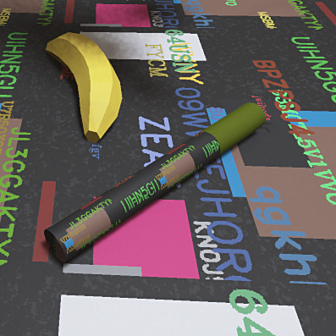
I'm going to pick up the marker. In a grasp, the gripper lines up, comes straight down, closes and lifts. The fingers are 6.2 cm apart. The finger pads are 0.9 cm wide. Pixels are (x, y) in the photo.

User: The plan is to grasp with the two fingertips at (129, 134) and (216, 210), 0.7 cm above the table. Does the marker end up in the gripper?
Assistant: Yes
